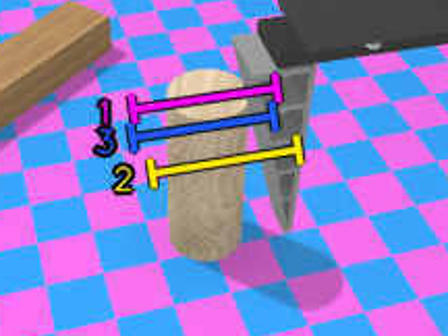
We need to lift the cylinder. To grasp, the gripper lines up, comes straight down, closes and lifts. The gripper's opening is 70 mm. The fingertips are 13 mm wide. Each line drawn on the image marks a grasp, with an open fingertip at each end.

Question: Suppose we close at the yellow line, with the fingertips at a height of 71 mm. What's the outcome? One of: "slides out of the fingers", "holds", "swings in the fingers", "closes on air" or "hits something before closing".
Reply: slides out of the fingers
